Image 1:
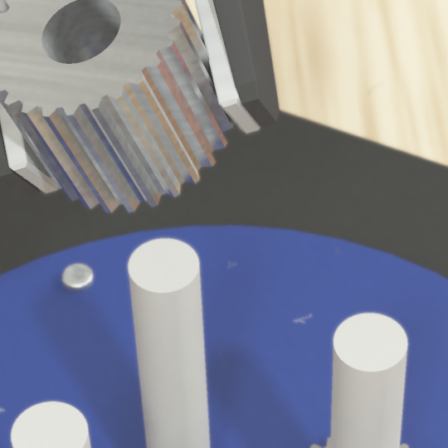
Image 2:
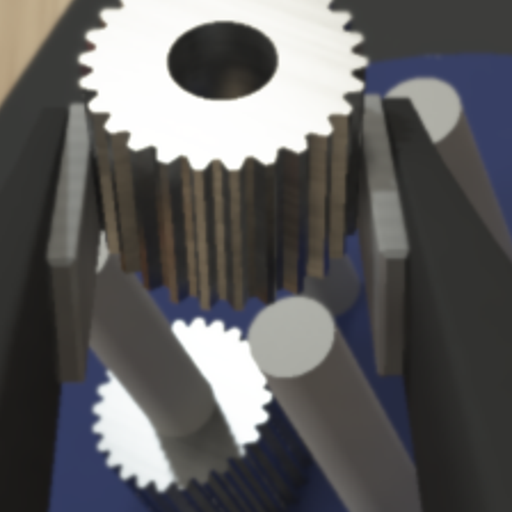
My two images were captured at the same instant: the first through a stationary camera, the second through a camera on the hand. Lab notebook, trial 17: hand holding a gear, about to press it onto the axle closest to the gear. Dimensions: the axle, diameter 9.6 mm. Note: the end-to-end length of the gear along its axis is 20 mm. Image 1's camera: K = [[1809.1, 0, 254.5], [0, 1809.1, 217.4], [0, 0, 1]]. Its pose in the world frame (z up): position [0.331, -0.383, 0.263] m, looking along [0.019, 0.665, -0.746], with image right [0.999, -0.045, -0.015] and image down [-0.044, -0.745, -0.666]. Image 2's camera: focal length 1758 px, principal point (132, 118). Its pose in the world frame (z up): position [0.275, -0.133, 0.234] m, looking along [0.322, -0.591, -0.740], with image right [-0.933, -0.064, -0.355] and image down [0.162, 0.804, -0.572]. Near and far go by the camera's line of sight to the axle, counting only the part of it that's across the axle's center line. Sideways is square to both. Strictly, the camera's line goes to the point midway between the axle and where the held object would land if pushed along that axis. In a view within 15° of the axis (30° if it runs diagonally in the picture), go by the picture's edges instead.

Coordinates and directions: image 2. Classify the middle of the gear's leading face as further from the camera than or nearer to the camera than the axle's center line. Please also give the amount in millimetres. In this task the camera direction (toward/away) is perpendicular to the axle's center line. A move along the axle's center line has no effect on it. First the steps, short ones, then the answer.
Image 2: leading end at (227, 204), axle at (290, 336)
Image 1: leading end at (139, 129), axle at (163, 265)
Let g be the gap along the axis, d the offset away from image 2's camera, and s the offset to the right in image 2
s ≈ 1.4 mm
In image 2 it looks 13.6 mm out along the axis: 0.55 g + 0.83 d - 0.01 s = 13.6
In image 1 it looks 16.9 mm out along the axis: 0.65 g - 0.69 d - 0.31 s = 16.9
Solving: g = 25.9 mm, d = -0.7 mm
Answer: nearer, 0.7 mm
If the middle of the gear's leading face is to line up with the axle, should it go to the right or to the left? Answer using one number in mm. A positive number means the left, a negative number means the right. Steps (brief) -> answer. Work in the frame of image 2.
Leading end at (227, 204), axle at (290, 336)
Gap along the axis ≈ 25.9 mm
Pushed straight on, it lands at (305, 336)
Its miss has a component of 12.8 px to the right
Scale that way ≈ 9.47 px/mm
Offset = 12.8 / 9.47 = 1.4 mm
Answer: 1.4
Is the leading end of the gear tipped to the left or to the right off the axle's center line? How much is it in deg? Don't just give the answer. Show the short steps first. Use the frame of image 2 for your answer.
Leading end at (227, 204)
10 mm back along its center line: (225, 134)
If it were straight, that would be at (193, 145)
The difference has a component of 33.3 px to the right
At about 11.07 px/mm, that's 33.3 / 11.07 = 3.0 mm
Its upper end leans asin(3.0 / 10) = 17° that way, so its leading end points to the left
Answer: left, 17°
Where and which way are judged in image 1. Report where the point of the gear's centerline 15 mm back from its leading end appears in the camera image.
(95, 55)
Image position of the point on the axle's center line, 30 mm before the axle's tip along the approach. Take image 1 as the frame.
(150, 106)
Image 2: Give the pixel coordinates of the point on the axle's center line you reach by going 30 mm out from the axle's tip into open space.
(197, 182)
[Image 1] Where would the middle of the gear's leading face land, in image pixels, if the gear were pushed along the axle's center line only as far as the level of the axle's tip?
(151, 264)
